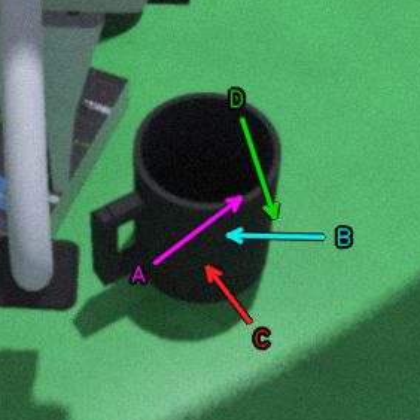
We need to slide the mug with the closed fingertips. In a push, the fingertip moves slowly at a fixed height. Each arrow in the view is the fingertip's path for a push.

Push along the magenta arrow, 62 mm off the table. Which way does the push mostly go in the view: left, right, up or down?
right

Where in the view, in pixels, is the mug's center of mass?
(193, 211)

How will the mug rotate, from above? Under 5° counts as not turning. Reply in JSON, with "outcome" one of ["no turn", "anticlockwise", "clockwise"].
{"outcome": "anticlockwise"}
